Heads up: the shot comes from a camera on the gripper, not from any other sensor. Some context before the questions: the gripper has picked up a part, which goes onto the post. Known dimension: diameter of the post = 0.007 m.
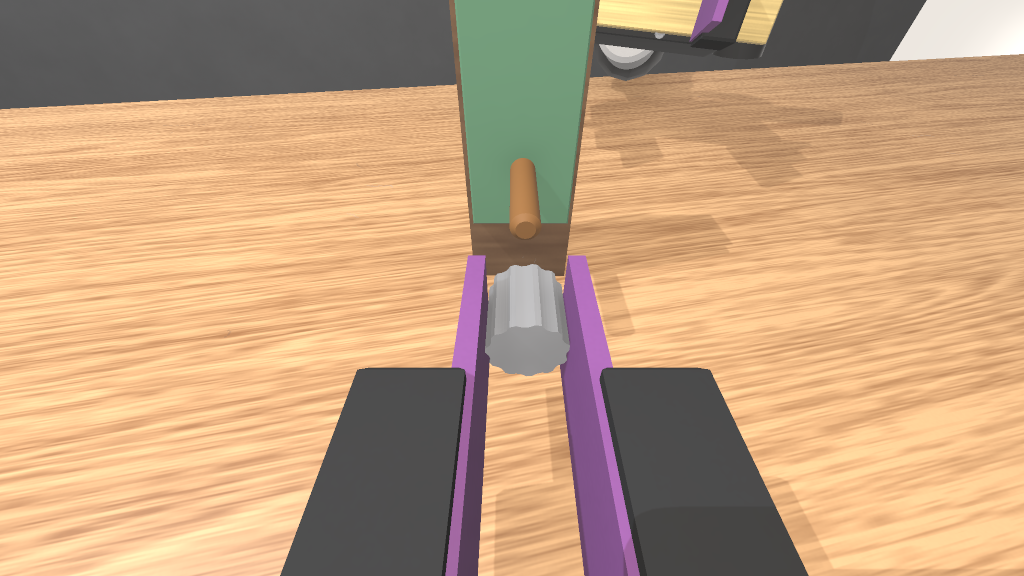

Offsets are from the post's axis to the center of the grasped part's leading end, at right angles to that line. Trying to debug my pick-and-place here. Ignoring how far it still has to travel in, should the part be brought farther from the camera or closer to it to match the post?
Closer
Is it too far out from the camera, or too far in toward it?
Too far out from the camera, 7.1 mm.
